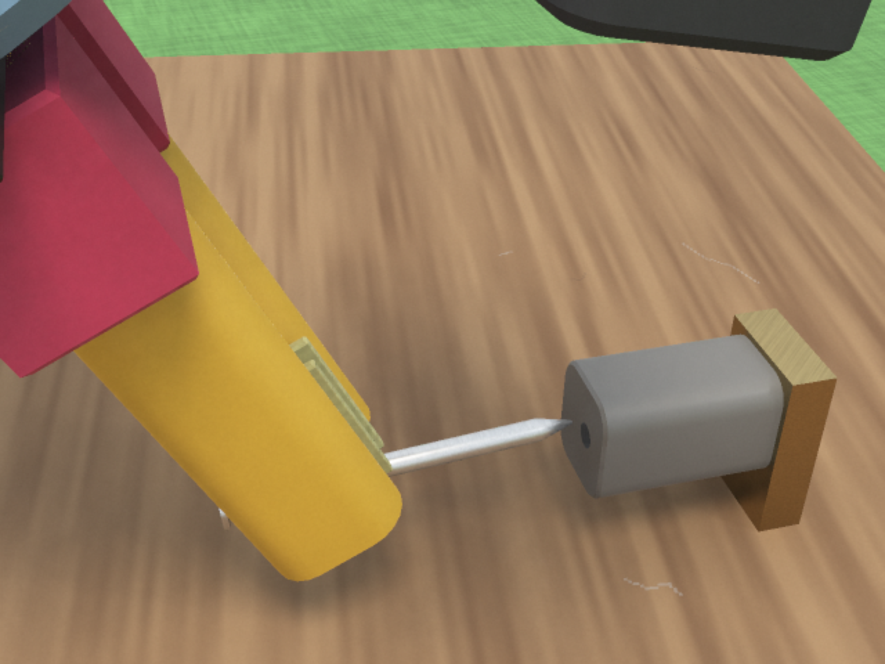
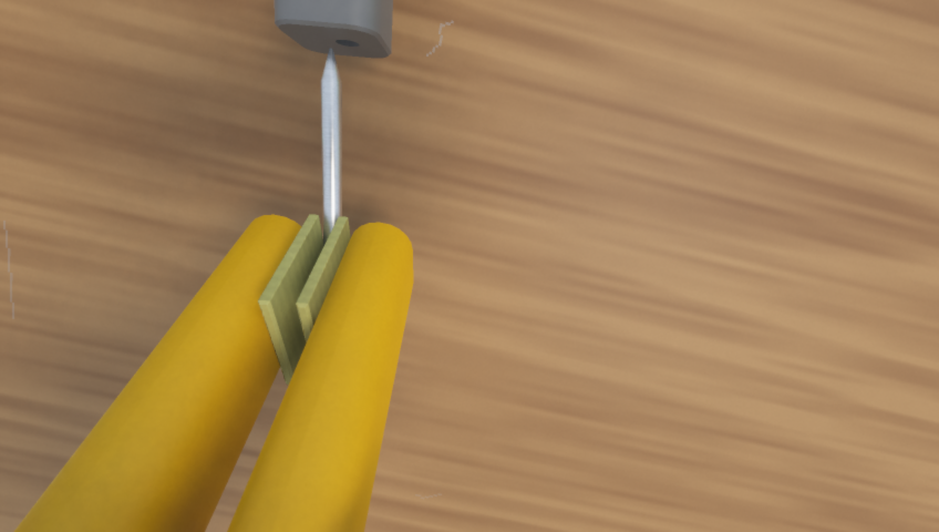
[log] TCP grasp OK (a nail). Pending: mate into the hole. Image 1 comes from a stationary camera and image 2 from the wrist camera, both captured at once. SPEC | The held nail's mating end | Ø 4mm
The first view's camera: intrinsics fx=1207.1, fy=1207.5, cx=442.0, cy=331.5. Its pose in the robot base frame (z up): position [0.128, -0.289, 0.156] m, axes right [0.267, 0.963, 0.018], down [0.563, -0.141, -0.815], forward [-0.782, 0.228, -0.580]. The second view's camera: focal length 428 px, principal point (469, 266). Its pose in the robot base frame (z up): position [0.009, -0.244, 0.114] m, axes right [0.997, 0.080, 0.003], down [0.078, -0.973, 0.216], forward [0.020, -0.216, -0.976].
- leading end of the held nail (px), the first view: (571, 421)
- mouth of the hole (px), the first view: (585, 435)
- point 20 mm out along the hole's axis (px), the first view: (472, 454)
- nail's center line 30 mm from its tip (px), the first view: (402, 461)
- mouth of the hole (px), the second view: (347, 43)
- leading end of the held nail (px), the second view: (331, 48)
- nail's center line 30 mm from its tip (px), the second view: (332, 202)
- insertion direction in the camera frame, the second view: [0.08, -0.97, -0.22]
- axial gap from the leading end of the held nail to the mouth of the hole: 1.4 mm
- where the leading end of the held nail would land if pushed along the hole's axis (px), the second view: (331, 40)
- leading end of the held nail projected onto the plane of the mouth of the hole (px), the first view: (579, 420)
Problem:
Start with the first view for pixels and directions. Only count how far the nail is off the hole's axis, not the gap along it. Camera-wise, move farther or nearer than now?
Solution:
Nearer
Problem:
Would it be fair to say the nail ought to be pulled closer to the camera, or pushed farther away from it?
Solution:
pulled
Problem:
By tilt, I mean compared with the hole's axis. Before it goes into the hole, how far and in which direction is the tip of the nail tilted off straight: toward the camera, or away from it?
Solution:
4° toward the camera
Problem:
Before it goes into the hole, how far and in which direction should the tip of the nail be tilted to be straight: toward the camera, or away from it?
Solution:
4° away from the camera
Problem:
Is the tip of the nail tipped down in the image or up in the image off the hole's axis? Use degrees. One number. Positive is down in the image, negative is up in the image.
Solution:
-4
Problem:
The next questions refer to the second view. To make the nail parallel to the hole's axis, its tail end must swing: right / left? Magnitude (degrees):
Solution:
left, 1 degree
